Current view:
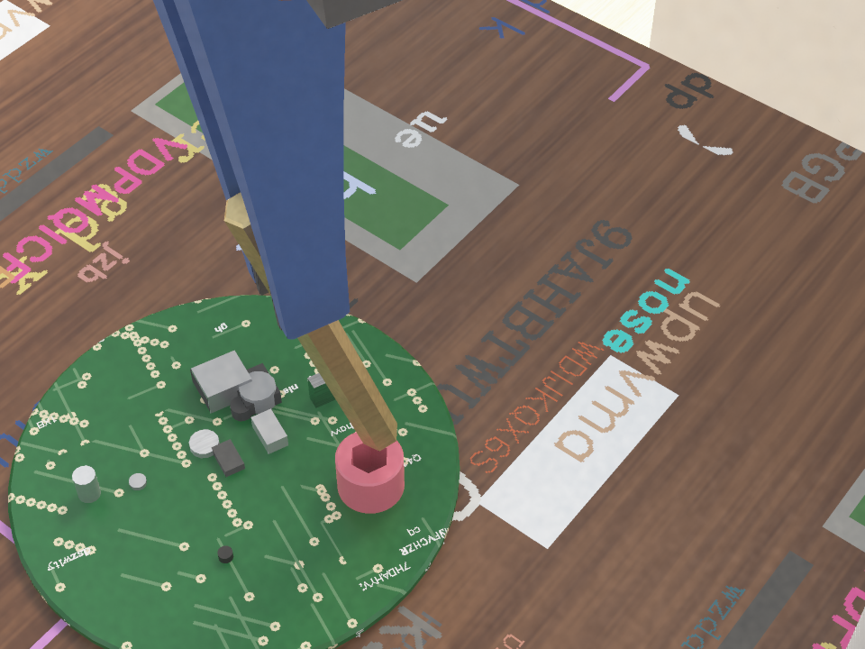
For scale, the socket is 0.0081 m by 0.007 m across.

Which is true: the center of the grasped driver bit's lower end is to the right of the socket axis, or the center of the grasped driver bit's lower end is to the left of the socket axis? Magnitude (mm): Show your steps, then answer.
Bottom at (381,434), socket at (369,456)
Gap along the axis ≈ 5.4 mm
Pushed straight in, it lands at (381,450)
Its miss has a component of 12.9 px to the right
Scale that way ≈ 4.97 px/mm
Offset = 12.9 / 4.97 = 2.6 mm
Final answer: right, 2.6 mm
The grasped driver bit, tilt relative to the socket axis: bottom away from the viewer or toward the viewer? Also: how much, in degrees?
away, 7 degrees
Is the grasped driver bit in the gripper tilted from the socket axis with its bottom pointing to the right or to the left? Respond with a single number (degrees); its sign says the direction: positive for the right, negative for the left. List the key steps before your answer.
Bottom at (381,434)
50 mm back along its center line: (303,304)
If it were straight, that would be at (373,268)
The difference has a component of 71.4 px to the left
At about 5.79 px/mm, that's 71.4 / 5.79 = 12.3 mm
Its top leans asin(12.3 / 50) = 14° that way, so its bottom points to the right
Final answer: 14
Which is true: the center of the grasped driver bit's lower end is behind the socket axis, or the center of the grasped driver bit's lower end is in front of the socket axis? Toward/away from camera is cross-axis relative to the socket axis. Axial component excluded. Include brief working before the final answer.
Bottom at (381,434), socket at (369,456)
Gap along the axis ≈ 5.4 mm
Pushed straight in, it lands at (381,450)
Its miss has a component of 5.5 px away from the viewer
Scale that way ≈ 4.11 px/mm
Offset = 5.5 / 4.11 = 1.3 mm
Final answer: behind
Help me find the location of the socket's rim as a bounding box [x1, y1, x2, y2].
[351, 440, 387, 472]
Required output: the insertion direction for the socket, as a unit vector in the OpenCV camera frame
[0.00, 0.63, 0.77]
